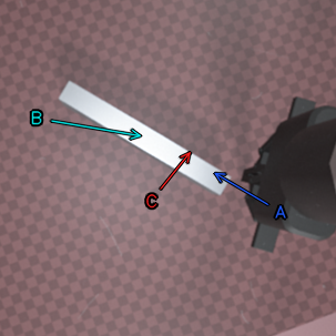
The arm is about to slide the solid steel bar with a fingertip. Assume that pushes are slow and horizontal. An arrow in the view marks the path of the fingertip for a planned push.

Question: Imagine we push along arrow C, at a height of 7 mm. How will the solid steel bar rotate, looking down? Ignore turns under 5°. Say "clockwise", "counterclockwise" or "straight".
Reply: counterclockwise
